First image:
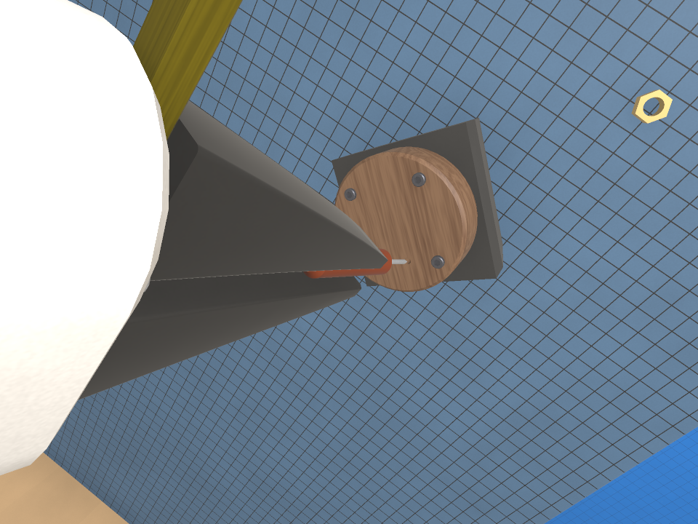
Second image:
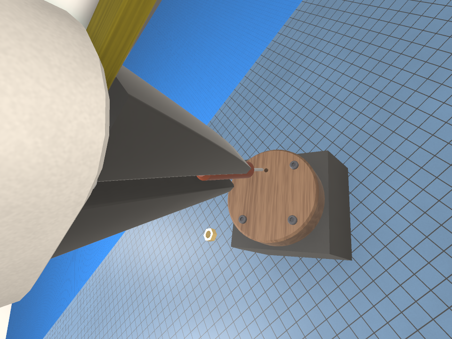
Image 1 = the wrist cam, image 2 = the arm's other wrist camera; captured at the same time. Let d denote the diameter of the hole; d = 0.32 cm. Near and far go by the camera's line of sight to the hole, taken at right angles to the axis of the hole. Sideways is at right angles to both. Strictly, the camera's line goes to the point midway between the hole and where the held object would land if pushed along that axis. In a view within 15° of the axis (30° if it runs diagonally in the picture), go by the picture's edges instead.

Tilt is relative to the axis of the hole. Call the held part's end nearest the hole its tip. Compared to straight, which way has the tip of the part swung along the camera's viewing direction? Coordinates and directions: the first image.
Away from the camera
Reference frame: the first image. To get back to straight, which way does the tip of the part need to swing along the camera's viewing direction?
Toward the camera
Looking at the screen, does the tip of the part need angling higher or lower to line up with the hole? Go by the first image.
Higher
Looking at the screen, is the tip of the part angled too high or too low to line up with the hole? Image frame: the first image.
Too low
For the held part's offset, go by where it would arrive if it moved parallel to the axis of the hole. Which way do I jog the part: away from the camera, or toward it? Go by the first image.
away
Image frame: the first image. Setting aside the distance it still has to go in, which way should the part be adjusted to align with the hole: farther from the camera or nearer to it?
Farther
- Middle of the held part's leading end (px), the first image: [406, 261]
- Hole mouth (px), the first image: [407, 260]
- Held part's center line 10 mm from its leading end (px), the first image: [397, 261]
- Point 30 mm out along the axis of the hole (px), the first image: [378, 286]
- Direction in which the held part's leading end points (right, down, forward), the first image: [0.54, 0.00, 0.84]
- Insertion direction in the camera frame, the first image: [0.51, -0.36, 0.78]
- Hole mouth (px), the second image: [266, 170]
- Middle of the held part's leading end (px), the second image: [263, 169]
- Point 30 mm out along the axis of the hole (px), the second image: [247, 153]
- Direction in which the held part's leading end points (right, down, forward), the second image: [0.54, 0.00, 0.84]
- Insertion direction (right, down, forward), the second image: [0.51, 0.36, 0.78]
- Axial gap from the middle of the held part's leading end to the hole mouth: 2.5 mm
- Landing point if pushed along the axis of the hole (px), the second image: [265, 170]
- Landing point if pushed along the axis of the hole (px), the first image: [409, 259]
